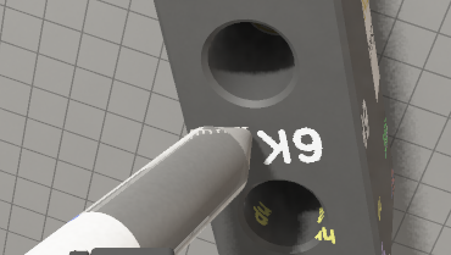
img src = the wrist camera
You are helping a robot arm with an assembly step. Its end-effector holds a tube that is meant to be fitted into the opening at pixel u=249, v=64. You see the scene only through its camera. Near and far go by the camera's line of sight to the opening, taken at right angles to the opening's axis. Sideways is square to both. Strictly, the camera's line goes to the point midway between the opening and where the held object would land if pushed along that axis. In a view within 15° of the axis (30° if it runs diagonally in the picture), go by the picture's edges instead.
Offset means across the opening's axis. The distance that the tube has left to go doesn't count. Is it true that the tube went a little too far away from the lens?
Yes
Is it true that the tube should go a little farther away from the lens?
No
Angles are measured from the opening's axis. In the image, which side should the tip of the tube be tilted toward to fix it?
Left
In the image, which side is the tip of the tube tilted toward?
Right
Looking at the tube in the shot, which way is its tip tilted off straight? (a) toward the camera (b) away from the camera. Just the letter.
b
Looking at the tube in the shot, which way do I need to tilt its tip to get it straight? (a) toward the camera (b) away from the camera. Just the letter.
a
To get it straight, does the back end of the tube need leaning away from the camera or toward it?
Away from the camera
